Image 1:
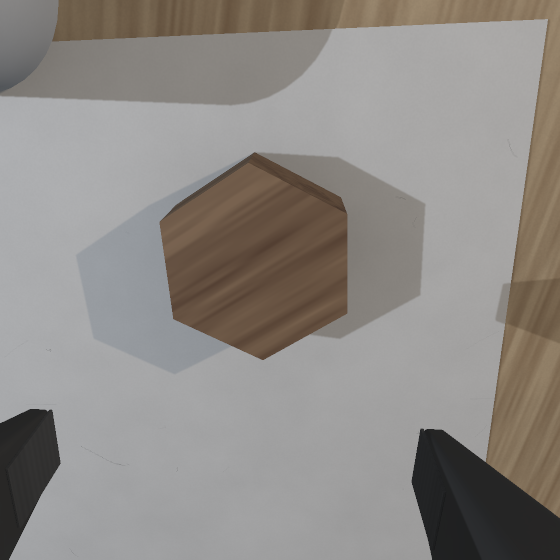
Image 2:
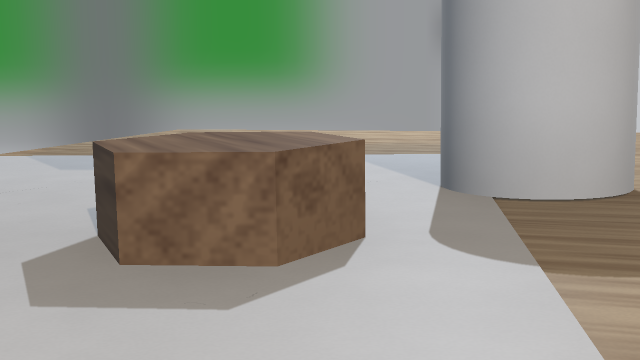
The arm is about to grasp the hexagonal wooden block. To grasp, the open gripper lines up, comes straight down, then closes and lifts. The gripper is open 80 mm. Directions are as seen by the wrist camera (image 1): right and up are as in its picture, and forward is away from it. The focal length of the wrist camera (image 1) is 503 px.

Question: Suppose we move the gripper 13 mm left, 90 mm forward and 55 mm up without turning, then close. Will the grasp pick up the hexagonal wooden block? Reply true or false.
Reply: false
